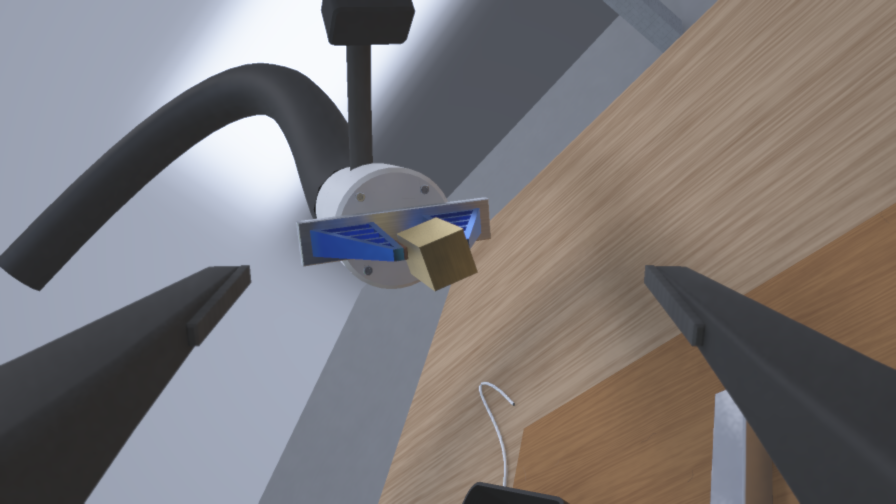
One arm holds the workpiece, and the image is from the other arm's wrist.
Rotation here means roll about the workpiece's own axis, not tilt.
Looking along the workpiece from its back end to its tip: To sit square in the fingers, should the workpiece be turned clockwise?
no
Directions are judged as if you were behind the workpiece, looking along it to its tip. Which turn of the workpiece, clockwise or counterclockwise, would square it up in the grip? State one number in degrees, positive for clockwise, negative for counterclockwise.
-15
